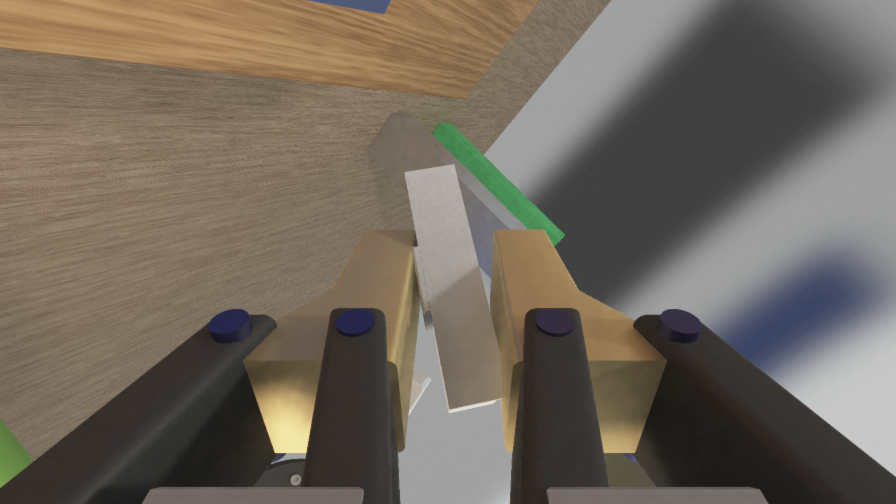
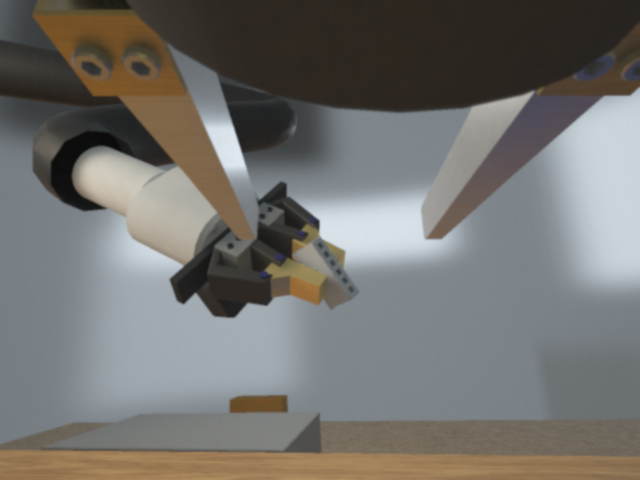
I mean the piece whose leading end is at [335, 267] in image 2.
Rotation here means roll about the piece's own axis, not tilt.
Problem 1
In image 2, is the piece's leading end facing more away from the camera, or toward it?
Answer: Toward

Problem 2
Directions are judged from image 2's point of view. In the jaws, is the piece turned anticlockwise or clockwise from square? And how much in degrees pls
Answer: Clockwise, 11.6 deg

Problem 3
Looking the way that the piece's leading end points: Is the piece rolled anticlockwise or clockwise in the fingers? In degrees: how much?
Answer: Anticlockwise, 11.6 deg

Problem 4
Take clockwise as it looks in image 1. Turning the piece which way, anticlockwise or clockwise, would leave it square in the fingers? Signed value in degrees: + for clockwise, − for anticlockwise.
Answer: 11.6

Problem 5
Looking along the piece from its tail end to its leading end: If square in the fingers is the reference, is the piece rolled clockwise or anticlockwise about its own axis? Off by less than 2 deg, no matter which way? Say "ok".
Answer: Anticlockwise
